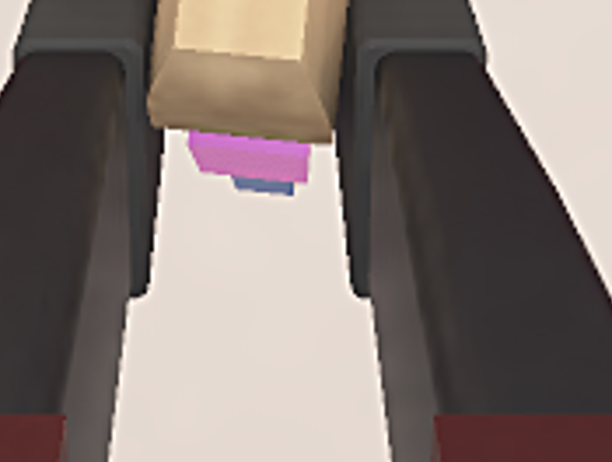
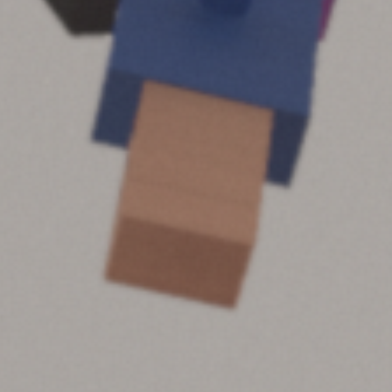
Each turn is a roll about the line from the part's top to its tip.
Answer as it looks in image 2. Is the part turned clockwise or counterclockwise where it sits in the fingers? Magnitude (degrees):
Counterclockwise, 6 degrees
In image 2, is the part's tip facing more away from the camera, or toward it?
Toward
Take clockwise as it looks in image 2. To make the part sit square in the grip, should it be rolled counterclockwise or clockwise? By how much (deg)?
Clockwise, 6 degrees
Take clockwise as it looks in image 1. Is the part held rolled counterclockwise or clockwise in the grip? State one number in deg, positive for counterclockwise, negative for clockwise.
-6
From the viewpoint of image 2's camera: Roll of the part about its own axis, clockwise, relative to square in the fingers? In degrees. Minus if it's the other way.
-6
